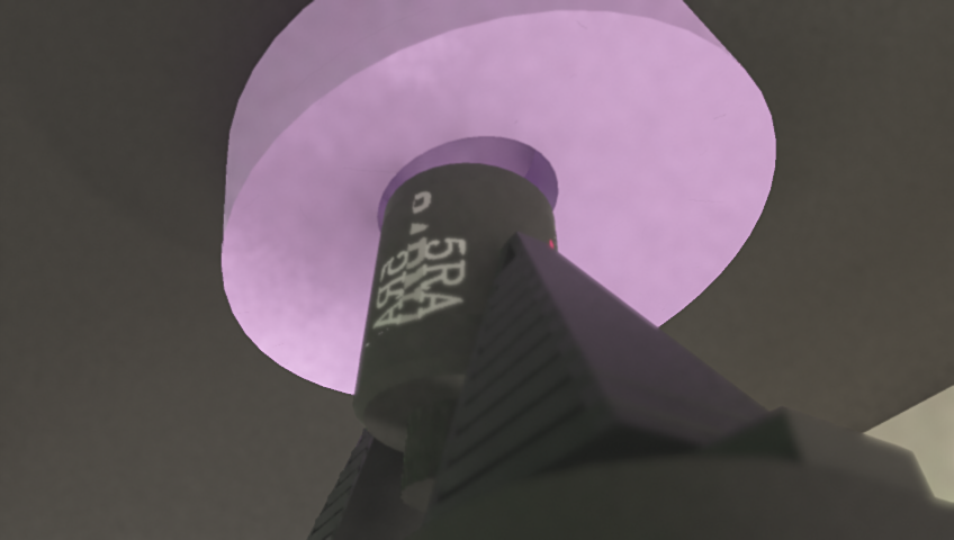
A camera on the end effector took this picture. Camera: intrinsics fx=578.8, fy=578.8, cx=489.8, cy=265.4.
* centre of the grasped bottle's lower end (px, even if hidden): (469, 222)
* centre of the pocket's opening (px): (470, 210)
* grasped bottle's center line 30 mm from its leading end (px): (465, 339)
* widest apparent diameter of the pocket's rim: 185 px
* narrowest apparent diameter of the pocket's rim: 127 px
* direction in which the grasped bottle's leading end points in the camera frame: [0.00, -0.77, 0.64]
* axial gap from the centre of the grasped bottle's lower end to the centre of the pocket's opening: 4 mm
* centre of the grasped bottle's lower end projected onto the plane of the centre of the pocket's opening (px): (465, 209)
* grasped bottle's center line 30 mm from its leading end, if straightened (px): (504, 337)

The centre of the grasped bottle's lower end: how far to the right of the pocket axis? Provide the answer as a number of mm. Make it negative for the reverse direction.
-1

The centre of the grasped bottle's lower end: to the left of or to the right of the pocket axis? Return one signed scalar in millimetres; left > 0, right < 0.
1

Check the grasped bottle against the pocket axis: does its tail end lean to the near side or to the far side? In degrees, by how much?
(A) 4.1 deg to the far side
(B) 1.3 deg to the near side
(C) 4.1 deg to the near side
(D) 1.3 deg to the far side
C

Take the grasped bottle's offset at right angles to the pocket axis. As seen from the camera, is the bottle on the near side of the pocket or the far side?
near

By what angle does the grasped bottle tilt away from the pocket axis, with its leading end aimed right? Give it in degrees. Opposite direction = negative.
13.2
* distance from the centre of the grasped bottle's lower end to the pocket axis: 1 mm
